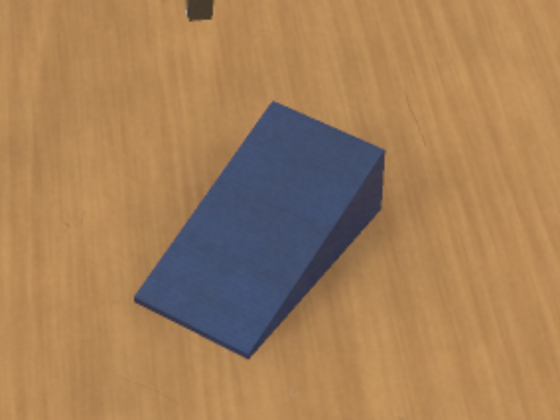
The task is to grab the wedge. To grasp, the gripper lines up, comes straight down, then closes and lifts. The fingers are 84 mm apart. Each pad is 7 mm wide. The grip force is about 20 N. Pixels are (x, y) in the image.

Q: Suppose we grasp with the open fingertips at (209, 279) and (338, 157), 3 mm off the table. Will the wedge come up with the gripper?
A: No.
